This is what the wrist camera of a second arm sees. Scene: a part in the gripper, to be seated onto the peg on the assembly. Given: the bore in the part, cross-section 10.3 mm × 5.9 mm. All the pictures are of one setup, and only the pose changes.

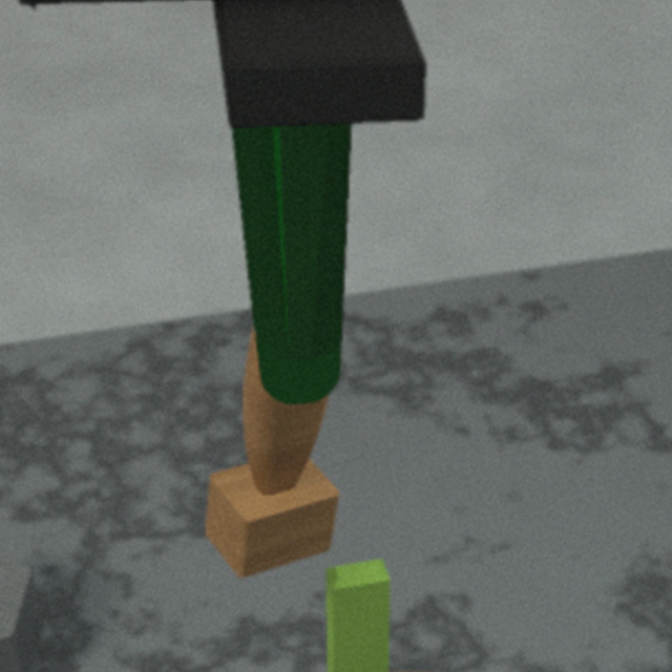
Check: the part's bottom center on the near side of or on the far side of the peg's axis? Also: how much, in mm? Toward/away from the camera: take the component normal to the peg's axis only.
near side, 3.0 mm

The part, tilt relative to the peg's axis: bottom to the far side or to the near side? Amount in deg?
near side, 1°

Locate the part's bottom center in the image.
[267, 541]

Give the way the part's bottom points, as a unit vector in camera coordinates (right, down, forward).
[-0.17, 0.77, 0.62]

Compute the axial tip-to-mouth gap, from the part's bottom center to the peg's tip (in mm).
9.1 mm

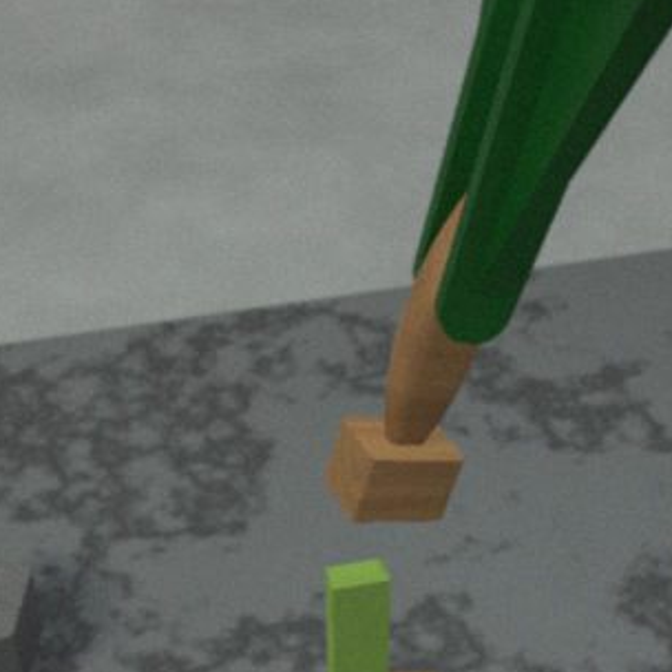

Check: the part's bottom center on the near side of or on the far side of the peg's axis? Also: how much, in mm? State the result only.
far side, 1.1 mm

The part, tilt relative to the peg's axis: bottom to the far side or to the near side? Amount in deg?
near side, 9°

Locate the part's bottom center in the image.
[382, 500]

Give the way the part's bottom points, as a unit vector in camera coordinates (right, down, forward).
[-0.30, 0.82, 0.49]

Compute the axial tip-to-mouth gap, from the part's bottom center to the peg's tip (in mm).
13.7 mm

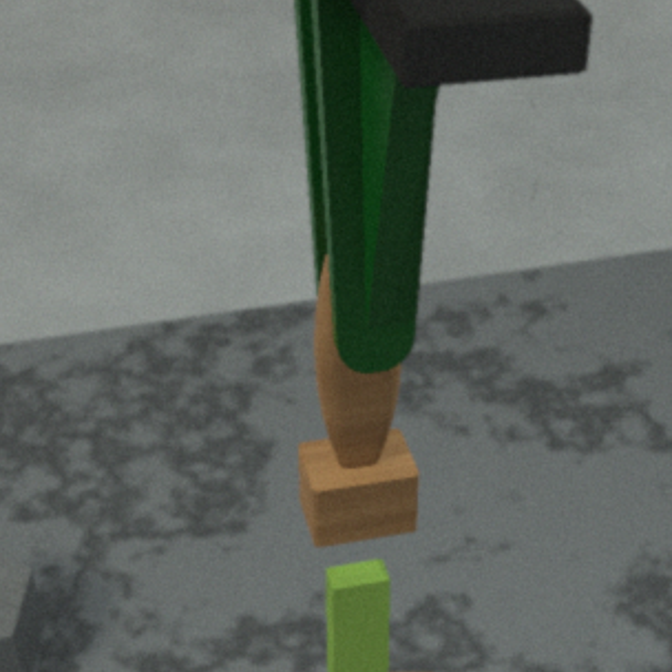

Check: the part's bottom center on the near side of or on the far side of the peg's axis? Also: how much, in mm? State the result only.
0.0 mm

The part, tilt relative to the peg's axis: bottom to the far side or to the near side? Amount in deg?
0°

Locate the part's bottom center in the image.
[357, 516]

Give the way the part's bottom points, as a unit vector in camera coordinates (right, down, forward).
[-0.04, 0.76, 0.65]

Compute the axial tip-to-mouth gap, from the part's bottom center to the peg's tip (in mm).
11.3 mm

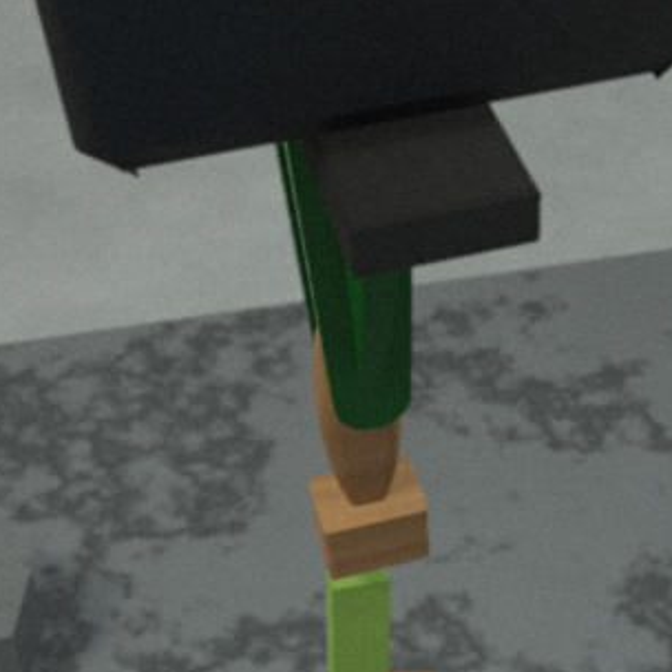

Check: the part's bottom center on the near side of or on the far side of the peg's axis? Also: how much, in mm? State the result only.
far side, 0.4 mm

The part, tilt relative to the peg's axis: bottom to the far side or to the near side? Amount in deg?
far side, 7°

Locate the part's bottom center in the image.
[372, 542]

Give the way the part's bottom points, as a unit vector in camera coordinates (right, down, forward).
[0.03, 0.66, 0.75]

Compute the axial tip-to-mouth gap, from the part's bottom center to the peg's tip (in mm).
5.4 mm

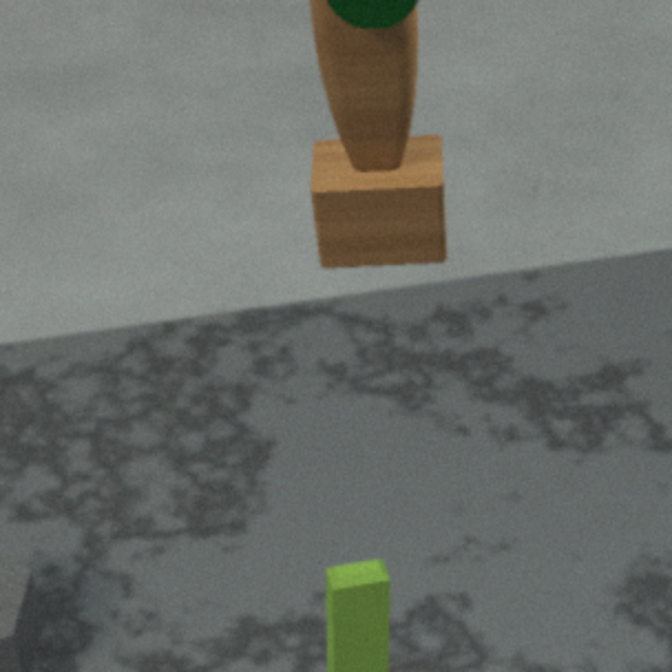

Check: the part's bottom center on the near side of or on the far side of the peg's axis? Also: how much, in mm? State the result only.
near side, 3.8 mm

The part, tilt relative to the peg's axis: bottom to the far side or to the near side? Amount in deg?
far side, 4°

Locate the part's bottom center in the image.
[383, 240]

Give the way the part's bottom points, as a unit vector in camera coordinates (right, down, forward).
[0.04, 0.70, 0.71]

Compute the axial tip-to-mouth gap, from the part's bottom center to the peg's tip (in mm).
62.8 mm

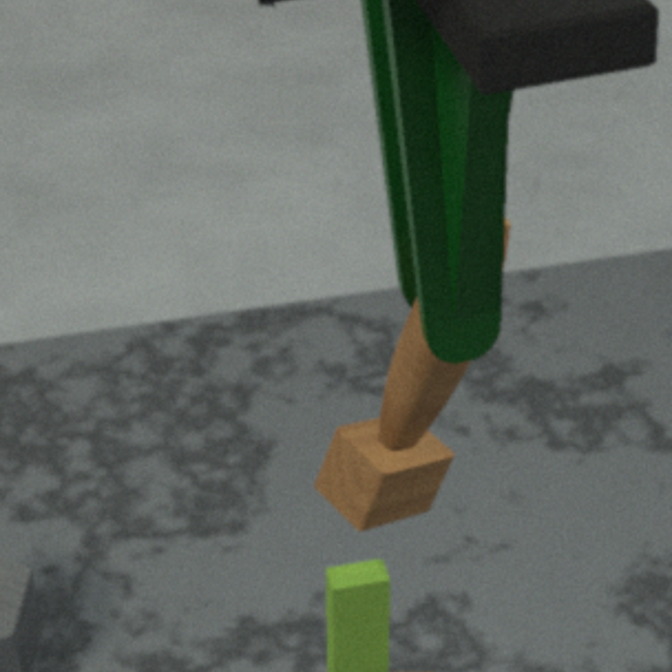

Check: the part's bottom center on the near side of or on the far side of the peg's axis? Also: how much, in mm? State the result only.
far side, 3.4 mm

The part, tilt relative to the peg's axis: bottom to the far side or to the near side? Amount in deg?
near side, 5°

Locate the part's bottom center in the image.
[371, 499]

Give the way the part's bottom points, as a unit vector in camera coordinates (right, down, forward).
[-0.35, 0.77, 0.53]

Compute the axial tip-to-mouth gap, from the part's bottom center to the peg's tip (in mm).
11.8 mm

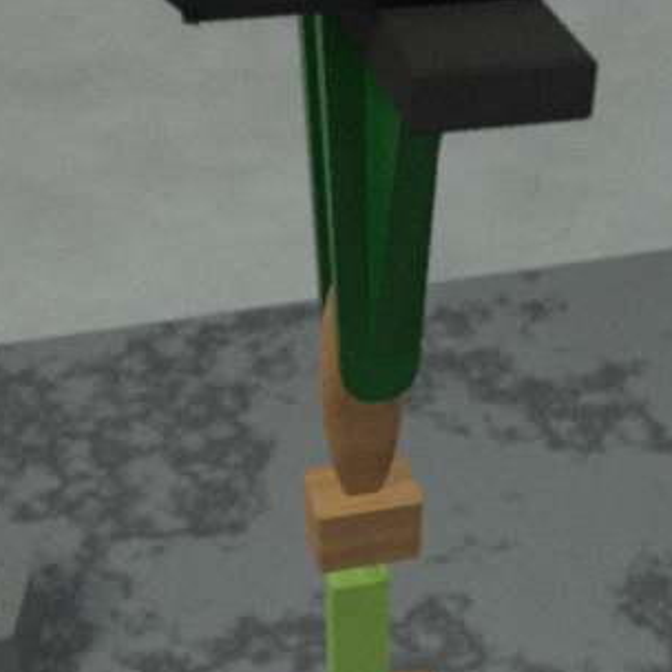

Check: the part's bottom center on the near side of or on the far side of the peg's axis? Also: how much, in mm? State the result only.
near side, 2.3 mm

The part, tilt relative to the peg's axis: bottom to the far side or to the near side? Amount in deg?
0°

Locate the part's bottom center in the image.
[361, 541]

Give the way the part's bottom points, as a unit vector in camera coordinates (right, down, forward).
[-0.04, 0.76, 0.65]

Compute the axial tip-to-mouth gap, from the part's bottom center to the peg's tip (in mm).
7.9 mm

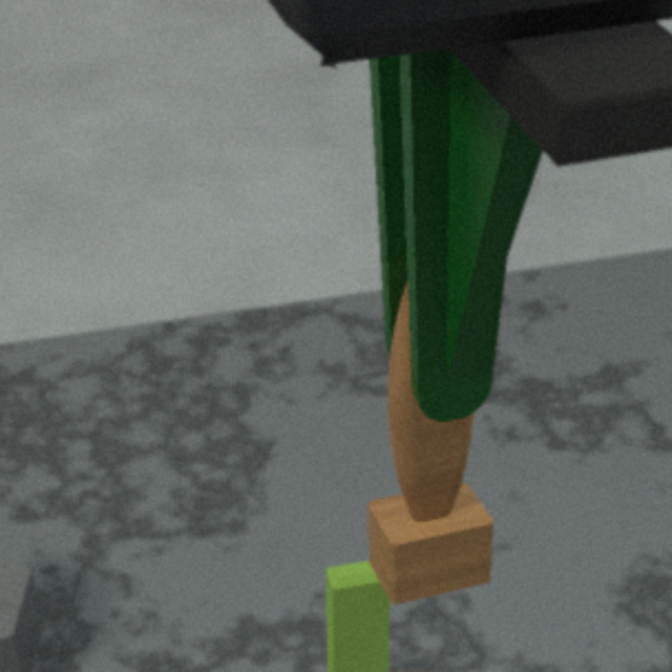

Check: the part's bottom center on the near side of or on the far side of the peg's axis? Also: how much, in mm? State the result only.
near side, 6.9 mm

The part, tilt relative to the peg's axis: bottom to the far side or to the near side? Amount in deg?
near side, 6°

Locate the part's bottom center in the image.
[429, 572]

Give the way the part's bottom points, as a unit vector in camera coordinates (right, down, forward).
[-0.01, 0.82, 0.57]

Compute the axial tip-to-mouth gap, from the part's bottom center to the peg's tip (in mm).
6.0 mm
